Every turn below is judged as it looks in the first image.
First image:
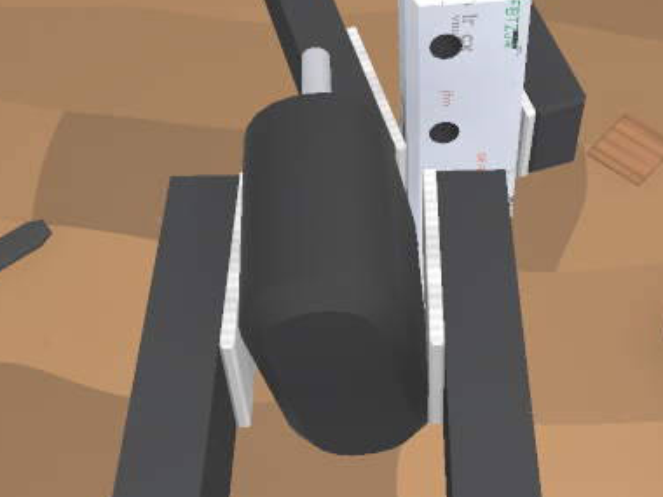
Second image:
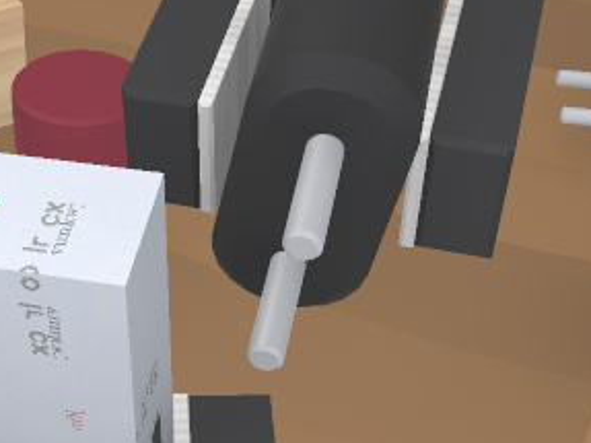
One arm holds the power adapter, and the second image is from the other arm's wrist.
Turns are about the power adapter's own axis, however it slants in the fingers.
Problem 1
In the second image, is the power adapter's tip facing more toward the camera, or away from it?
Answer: toward

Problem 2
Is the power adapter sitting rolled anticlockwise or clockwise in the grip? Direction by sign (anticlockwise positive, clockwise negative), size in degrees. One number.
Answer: 10.6
